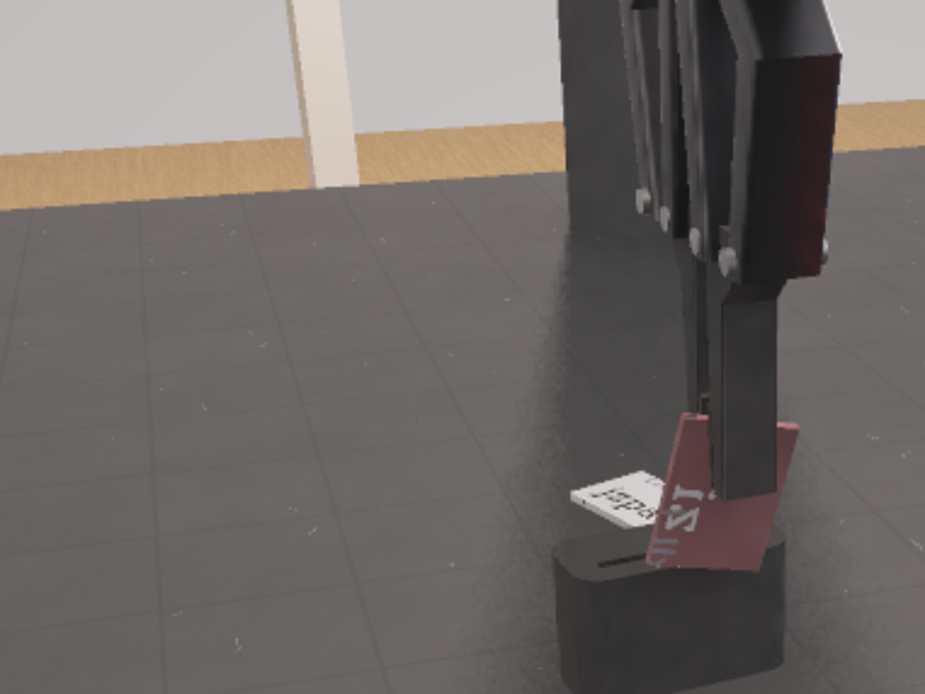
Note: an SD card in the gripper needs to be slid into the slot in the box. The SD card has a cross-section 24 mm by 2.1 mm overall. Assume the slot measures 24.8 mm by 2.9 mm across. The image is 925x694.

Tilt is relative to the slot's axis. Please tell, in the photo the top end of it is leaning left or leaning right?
right
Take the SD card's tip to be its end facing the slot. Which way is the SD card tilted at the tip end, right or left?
Left
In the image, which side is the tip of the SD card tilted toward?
Left
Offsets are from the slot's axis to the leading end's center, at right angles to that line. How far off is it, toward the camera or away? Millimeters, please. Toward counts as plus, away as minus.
+13.0 mm
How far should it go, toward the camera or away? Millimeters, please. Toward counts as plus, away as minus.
-13.0 mm
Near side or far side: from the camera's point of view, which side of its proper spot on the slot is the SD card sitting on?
Near side
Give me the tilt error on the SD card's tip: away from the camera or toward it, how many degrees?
Away from the camera, 2°
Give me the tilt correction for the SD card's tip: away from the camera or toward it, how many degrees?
Toward the camera, 2°
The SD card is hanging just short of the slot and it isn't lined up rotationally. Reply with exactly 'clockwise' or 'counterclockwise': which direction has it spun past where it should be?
clockwise
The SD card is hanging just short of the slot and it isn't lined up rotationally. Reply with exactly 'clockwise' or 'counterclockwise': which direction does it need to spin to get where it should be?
counterclockwise
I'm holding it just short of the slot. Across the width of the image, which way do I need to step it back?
To the left.
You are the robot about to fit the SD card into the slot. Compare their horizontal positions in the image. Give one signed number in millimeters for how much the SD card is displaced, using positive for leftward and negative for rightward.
-9.7 mm
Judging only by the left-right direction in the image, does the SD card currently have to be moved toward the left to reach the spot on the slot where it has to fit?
Yes
